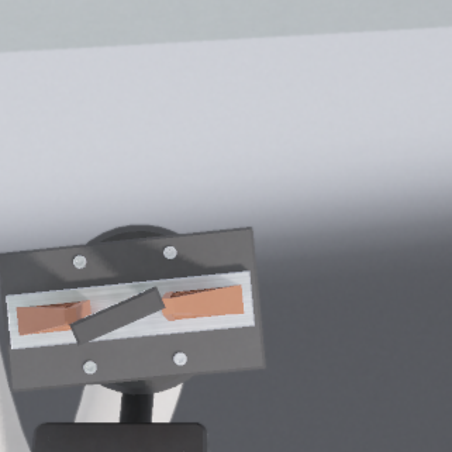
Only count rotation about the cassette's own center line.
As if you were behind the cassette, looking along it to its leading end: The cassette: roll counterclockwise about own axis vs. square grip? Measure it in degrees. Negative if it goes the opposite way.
-17.9

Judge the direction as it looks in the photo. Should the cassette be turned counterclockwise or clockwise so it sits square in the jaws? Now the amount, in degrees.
17.9 deg clockwise
